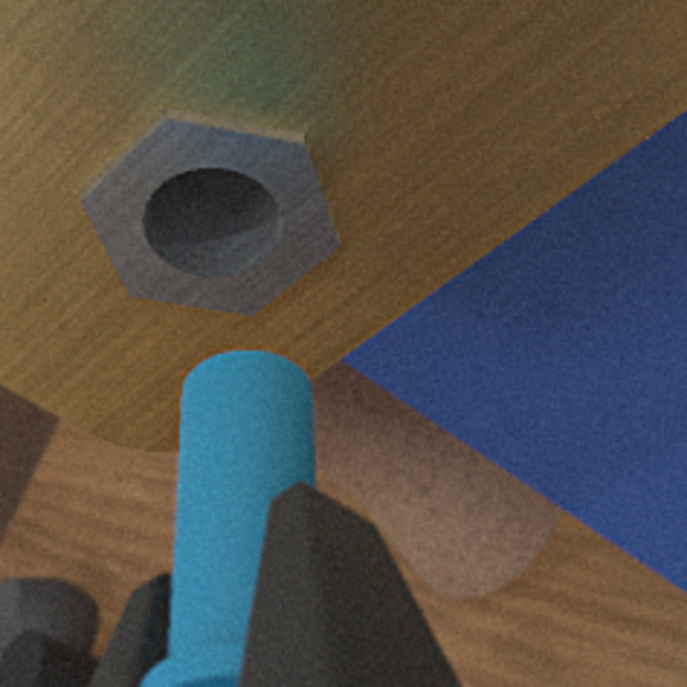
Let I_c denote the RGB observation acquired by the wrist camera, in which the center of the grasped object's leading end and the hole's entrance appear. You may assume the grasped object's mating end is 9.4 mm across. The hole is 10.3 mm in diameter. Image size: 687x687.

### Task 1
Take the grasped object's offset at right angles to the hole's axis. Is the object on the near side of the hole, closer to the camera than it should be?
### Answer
No

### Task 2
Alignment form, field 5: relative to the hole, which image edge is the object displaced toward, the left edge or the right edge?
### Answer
Right edge

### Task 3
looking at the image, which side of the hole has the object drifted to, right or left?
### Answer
right
